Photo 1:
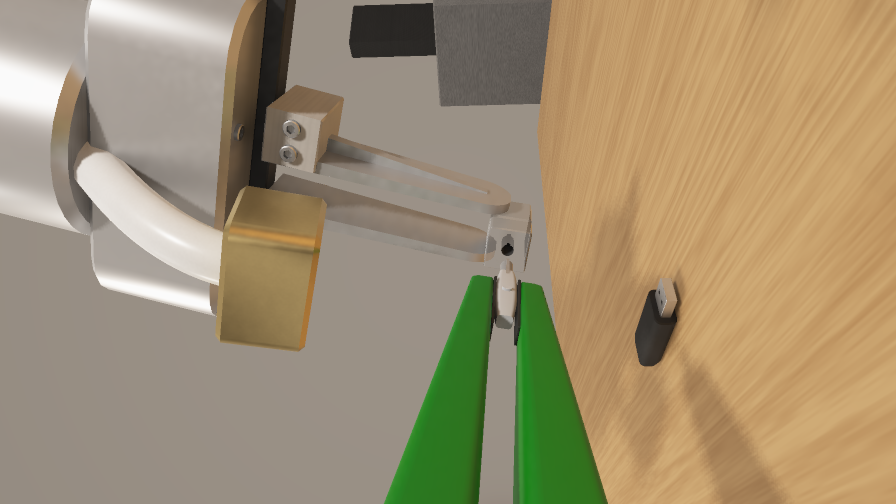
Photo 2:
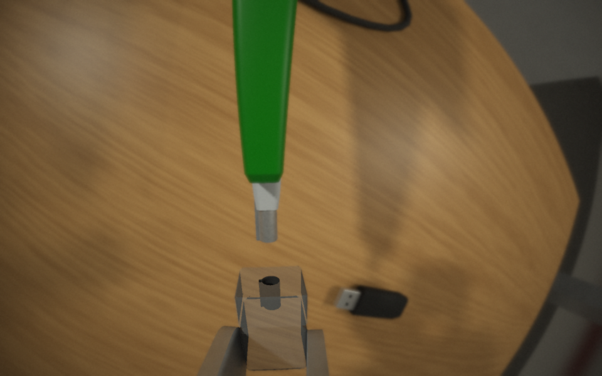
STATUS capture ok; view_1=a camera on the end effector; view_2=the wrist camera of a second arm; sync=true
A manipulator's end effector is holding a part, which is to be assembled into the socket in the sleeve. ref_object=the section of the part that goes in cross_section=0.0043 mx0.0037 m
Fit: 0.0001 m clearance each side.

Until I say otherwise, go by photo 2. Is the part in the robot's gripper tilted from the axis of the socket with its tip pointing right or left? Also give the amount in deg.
0°
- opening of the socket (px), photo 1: (507, 250)
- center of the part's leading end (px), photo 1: (506, 265)
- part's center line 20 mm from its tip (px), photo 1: (505, 300)
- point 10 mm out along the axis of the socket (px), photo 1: (506, 265)
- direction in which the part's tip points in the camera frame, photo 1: [0.10, -0.46, 0.88]
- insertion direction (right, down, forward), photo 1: [0.10, -0.46, 0.88]
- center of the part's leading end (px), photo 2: (268, 239)
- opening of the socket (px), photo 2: (270, 280)
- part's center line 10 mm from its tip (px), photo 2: (266, 190)
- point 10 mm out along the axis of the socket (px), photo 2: (268, 237)
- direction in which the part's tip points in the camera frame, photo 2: [0.00, 0.98, 0.20]
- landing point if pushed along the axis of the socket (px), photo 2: (270, 280)
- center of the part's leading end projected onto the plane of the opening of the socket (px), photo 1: (507, 250)
